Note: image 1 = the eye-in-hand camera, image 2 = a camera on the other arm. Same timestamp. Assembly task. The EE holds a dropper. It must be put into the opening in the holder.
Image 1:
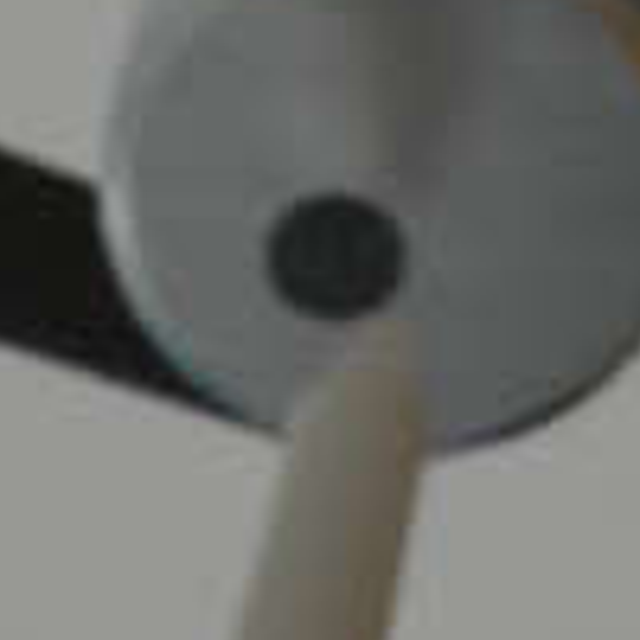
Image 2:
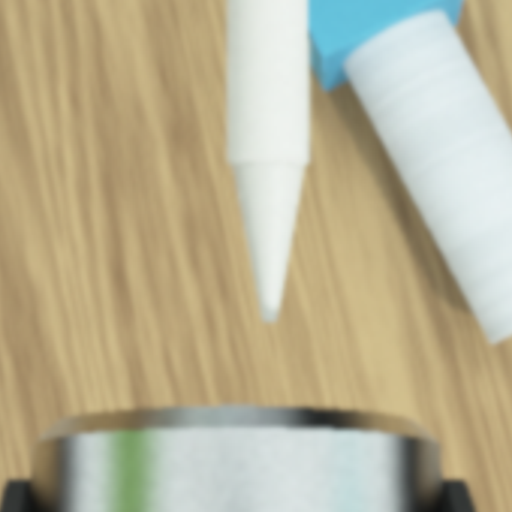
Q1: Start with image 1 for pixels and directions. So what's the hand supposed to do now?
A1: Tilt the dropper's back end 4.5° right, pivoting on its tip. Shift the dropper 4.0 mm left and 1.0 mm away from the camera. Then push it straight in.
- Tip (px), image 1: (388, 315)
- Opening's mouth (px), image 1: (335, 258)
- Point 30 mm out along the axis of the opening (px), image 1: (317, 453)
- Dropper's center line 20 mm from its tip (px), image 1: (356, 449)
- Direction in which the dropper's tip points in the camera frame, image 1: [0.15, -0.40, 0.90]
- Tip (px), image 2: (269, 321)
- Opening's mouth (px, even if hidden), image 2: (279, 421)
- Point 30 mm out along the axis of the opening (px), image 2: (276, 138)
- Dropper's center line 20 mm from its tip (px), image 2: (268, 136)
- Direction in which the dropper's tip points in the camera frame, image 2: [0.00, 0.99, -0.16]
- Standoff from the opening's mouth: 11.0 mm
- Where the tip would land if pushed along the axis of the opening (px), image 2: (270, 425)
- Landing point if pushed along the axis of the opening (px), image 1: (392, 249)
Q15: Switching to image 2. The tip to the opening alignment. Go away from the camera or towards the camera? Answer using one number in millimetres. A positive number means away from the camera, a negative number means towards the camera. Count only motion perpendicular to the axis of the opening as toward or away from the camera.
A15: -4.0
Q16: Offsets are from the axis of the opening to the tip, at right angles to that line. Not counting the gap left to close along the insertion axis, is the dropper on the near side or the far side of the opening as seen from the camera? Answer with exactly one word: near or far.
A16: far
